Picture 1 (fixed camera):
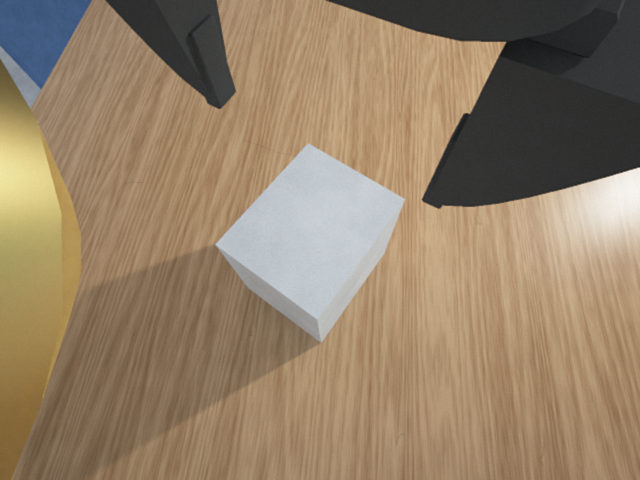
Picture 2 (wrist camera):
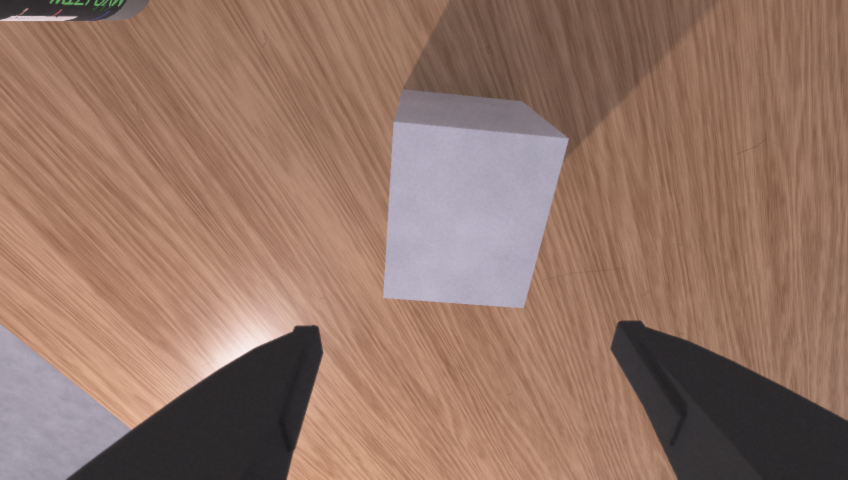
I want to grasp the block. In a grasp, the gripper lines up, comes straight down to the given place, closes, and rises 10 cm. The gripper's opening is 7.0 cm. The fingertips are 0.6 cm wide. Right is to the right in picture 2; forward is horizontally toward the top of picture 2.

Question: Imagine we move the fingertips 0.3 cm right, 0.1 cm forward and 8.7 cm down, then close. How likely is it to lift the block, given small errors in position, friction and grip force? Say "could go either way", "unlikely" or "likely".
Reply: likely

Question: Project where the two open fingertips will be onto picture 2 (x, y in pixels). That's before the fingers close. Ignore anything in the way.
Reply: [371, 197] and [535, 194]

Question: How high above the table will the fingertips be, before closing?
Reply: 4.0 cm
